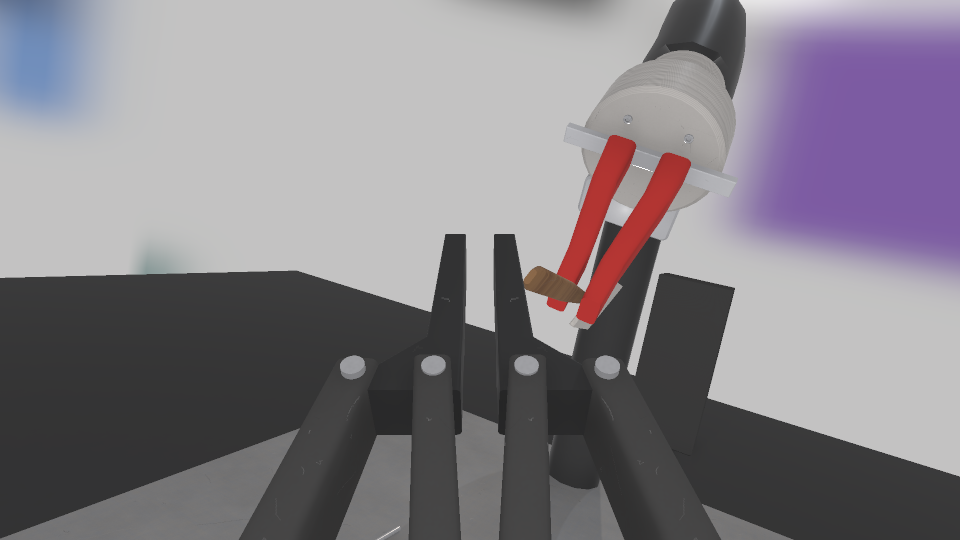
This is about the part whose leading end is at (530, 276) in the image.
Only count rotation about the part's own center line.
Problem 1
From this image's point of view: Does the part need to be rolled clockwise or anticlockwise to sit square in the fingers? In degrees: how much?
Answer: Anticlockwise, 16°
